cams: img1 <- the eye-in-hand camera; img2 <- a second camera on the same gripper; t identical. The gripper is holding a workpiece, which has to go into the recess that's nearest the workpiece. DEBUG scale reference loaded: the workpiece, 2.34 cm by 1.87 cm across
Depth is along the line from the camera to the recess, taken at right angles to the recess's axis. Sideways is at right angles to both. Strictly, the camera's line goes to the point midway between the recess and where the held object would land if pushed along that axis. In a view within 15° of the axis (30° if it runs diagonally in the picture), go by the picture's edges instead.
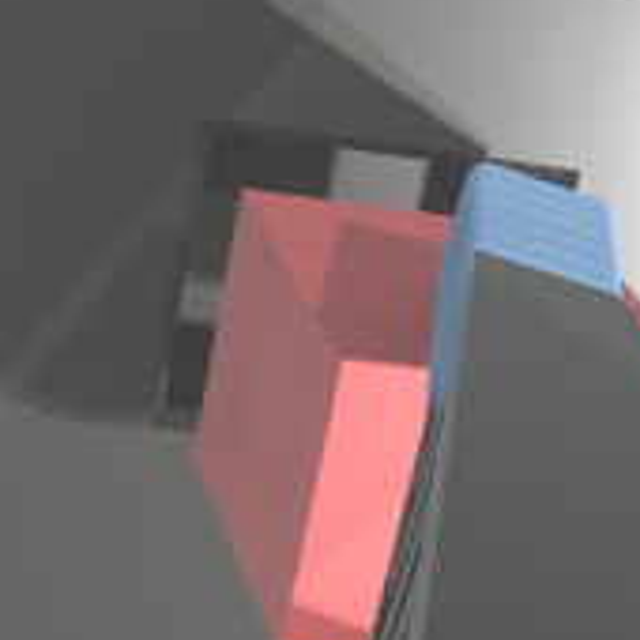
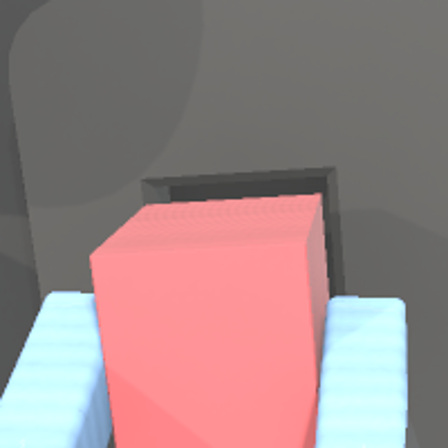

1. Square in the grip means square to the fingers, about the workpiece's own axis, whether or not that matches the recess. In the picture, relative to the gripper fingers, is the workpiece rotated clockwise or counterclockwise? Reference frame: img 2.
It's rotated counterclockwise.
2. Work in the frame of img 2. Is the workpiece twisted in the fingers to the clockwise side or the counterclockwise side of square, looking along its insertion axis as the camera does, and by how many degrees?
the counterclockwise side, 4.6 degrees
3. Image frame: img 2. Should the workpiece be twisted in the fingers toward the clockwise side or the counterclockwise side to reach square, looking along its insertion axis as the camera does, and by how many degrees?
the clockwise side, 4.6 degrees
